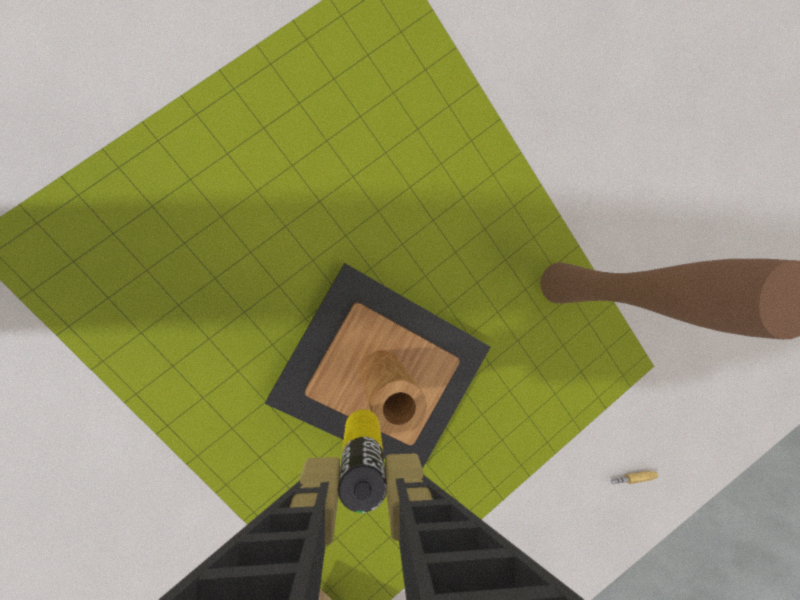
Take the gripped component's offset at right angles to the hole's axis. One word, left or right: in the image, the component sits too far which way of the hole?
left
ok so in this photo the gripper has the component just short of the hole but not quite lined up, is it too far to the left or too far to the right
too far to the left
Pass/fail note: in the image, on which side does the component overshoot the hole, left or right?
Left
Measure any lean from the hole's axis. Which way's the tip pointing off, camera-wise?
Away from the camera.
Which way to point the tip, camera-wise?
Toward the camera.
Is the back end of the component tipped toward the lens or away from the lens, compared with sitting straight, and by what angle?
Toward the lens, 5°
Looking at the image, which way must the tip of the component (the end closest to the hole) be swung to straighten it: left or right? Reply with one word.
left
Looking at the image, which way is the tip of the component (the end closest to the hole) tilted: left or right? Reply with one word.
right
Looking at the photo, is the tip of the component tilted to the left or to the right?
To the right.
